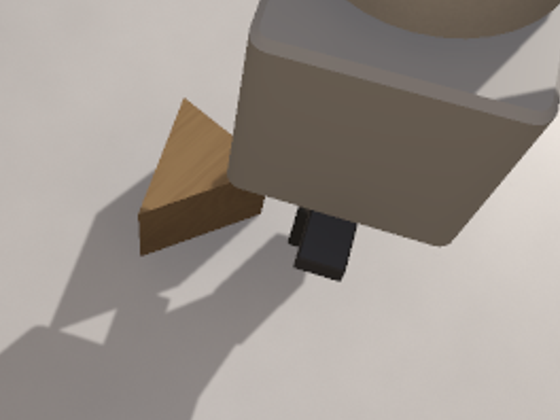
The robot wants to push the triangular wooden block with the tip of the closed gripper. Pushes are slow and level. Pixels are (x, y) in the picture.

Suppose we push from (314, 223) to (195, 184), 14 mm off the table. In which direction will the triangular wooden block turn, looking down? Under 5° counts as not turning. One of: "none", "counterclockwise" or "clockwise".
counterclockwise
